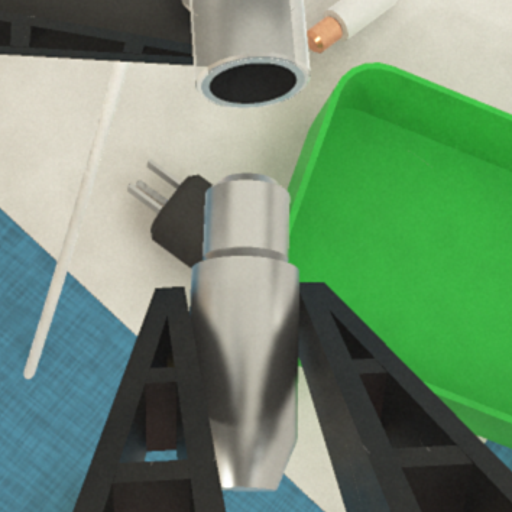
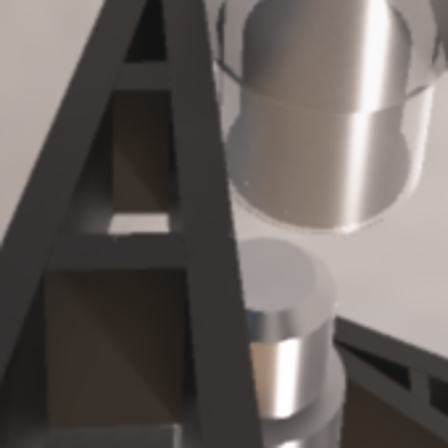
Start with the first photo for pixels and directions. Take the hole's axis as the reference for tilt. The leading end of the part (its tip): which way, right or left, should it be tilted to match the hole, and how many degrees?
Left, 5°
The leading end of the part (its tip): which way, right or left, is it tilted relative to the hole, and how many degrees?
Right, 5°
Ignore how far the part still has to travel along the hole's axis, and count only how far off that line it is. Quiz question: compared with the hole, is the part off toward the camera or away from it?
Away from it
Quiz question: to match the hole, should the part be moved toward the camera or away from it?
Toward it
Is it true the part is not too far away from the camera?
No
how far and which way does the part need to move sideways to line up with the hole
2 mm right
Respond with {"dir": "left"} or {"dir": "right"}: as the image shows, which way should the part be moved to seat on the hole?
{"dir": "right"}
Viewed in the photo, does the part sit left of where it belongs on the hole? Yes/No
Yes
